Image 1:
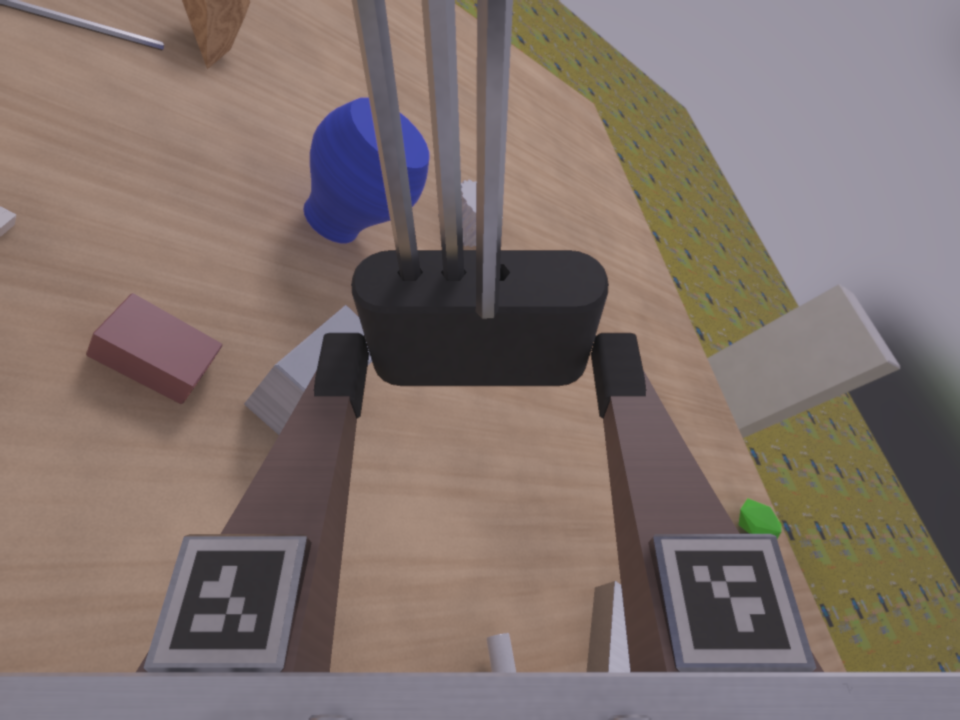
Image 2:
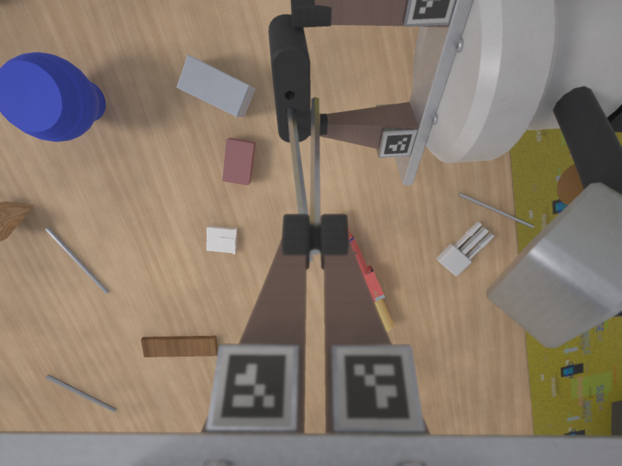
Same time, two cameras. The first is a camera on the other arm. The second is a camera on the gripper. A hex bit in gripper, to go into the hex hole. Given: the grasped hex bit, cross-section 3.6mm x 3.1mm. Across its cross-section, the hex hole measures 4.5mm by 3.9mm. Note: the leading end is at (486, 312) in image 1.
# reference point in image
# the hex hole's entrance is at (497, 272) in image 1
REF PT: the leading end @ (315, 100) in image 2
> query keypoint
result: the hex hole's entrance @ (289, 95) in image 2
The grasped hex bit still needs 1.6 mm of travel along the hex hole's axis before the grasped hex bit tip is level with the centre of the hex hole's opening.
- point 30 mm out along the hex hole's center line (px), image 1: (503, 112)
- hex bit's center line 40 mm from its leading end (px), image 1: (493, 44)
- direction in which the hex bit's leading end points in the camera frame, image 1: [-0.01, 0.64, 0.77]
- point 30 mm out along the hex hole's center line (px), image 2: (296, 147)
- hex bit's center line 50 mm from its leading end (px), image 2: (315, 195)
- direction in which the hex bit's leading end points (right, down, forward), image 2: [0.01, -0.82, 0.57]
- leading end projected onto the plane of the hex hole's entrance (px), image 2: (314, 97)
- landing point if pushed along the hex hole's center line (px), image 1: (486, 318)
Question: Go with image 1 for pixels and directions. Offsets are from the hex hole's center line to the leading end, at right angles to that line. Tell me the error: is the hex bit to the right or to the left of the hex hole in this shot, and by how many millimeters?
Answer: To the left, 1.6 millimeters
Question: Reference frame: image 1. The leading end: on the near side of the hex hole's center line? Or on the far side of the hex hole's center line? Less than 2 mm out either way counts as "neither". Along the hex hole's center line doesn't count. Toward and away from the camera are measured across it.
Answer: near side
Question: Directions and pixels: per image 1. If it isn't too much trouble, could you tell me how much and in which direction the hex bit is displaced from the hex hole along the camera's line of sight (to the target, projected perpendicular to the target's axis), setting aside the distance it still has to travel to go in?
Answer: 10.1 mm toward the camera
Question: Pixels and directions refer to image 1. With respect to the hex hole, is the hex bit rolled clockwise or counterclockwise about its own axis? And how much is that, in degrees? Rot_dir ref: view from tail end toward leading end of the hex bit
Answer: counterclockwise, 5°
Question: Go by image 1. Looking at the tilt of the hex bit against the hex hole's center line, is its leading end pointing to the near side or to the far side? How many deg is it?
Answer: near side, 7°
